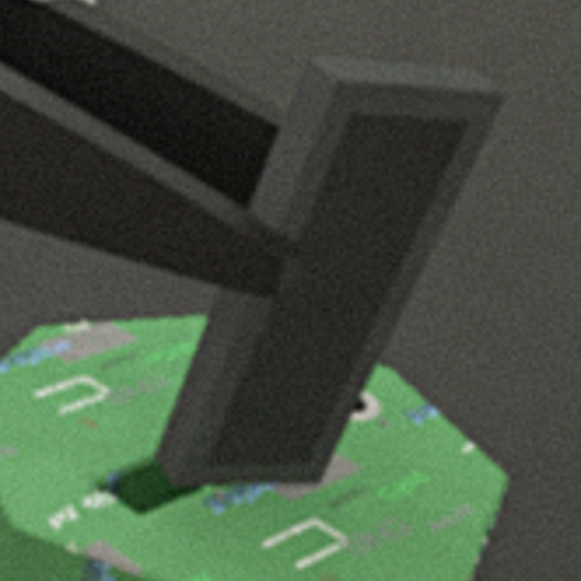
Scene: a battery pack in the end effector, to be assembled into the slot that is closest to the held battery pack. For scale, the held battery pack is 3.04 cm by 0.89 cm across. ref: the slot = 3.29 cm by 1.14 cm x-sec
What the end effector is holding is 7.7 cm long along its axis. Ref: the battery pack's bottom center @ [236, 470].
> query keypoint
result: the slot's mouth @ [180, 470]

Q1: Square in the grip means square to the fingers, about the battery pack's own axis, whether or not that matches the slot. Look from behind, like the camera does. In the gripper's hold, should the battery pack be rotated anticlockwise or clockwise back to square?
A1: It should be rotated anticlockwise by 21 degrees.
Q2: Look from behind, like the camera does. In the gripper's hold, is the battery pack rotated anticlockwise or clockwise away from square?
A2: It's rotated clockwise by 21 degrees.
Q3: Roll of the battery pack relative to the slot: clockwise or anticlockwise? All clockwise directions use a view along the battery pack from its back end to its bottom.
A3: Clockwise
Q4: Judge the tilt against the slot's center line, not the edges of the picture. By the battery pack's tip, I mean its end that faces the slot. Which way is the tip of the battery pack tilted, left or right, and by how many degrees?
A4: Left, 8 degrees
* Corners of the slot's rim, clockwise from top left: [95, 481], [217, 432], [262, 459], [139, 512]
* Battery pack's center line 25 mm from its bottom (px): [285, 358]
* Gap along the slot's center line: 0.2 cm
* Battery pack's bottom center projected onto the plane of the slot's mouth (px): [234, 480]
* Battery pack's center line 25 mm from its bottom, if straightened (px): [264, 351]
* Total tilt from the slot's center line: 8°
